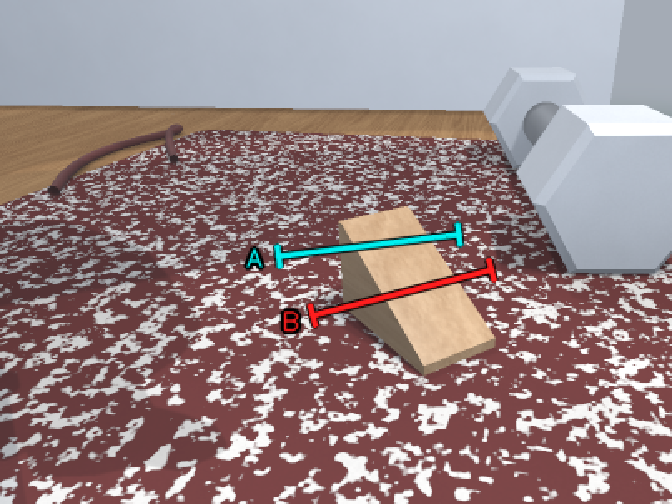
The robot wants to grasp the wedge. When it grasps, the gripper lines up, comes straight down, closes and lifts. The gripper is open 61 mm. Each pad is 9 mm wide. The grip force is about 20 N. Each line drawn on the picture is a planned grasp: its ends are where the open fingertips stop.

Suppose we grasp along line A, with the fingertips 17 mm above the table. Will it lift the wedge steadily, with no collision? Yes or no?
No
